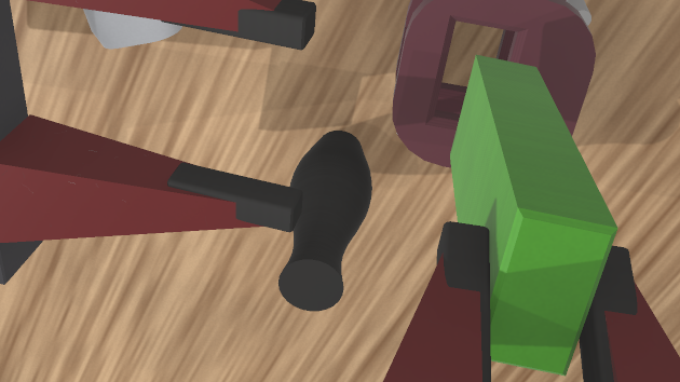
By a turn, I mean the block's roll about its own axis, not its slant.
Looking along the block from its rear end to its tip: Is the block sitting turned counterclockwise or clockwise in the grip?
clockwise
